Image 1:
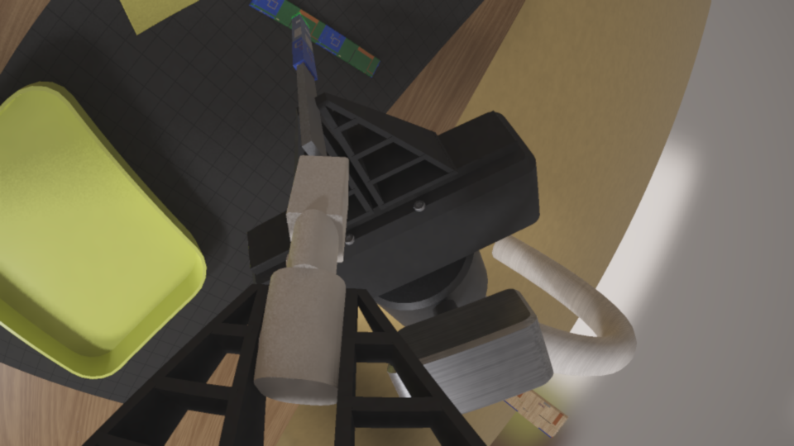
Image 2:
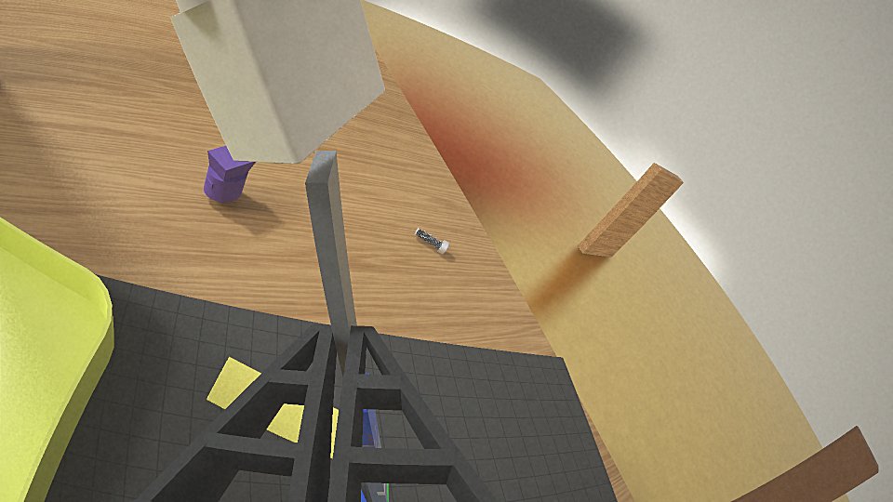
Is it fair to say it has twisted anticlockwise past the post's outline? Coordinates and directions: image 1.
No
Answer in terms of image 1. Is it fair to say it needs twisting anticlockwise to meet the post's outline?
Yes
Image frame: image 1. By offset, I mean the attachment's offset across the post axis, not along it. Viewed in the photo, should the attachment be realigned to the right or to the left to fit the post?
Left
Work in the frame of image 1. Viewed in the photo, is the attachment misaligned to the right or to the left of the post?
Right
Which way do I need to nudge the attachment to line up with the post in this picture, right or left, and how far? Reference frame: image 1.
Left, 2 mm
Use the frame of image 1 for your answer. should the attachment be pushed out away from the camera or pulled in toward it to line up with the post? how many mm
pulled in toward the camera, 3 mm
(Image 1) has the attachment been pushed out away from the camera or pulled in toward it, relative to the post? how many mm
pushed out away from the camera, 3 mm
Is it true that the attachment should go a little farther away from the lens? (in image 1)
No
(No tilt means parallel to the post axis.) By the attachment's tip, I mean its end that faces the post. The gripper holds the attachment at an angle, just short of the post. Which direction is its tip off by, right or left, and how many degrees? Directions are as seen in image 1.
Right, 13 degrees
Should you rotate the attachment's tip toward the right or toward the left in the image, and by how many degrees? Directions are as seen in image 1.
Toward the left, 13°
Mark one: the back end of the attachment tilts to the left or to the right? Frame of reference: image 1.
left
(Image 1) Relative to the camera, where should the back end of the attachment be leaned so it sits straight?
Toward the camera
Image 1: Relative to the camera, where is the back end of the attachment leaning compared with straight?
Away from the camera
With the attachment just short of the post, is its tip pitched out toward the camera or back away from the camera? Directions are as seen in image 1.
Out toward the camera
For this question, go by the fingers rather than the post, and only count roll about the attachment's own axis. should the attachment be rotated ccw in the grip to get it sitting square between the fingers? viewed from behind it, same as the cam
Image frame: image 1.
yes
